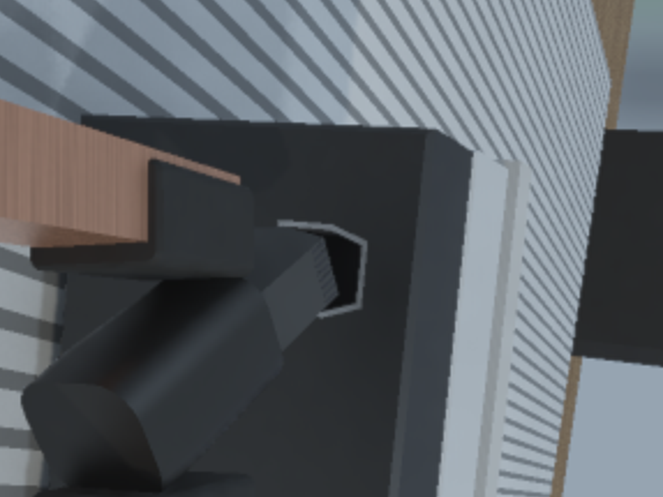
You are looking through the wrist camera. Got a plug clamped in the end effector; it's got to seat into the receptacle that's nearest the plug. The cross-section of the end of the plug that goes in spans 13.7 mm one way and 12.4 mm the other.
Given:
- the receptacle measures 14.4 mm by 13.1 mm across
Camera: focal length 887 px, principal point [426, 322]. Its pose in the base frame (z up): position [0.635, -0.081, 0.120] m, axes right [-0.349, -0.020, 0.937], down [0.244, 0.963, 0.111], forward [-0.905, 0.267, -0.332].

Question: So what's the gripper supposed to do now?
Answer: Tilt the plug's back end 29° toward the top of the picture, pivoting on its leading end. Twist it 7° clockwise, as seen from its back end. Shift the plug 2.9 mm further from the camera. Then push it straight in.
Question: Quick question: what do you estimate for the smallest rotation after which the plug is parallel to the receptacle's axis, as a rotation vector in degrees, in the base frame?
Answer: [0, -1, -29]
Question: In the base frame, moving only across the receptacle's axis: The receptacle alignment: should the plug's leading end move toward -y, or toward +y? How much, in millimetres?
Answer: 0.0 mm
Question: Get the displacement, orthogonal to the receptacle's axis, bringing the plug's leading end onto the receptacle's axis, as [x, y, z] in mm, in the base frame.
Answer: [0.0, 0.0, -2.9]
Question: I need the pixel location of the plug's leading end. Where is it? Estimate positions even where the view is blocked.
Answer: [290, 266]
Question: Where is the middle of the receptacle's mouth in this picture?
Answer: [318, 270]
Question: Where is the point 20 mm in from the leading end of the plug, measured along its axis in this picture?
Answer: [212, 335]
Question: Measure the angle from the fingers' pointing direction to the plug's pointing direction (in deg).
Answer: 30°
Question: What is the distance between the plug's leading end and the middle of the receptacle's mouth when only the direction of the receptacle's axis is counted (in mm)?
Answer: 14.7 mm
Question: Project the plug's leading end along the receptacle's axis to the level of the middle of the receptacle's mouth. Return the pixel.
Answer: [334, 271]
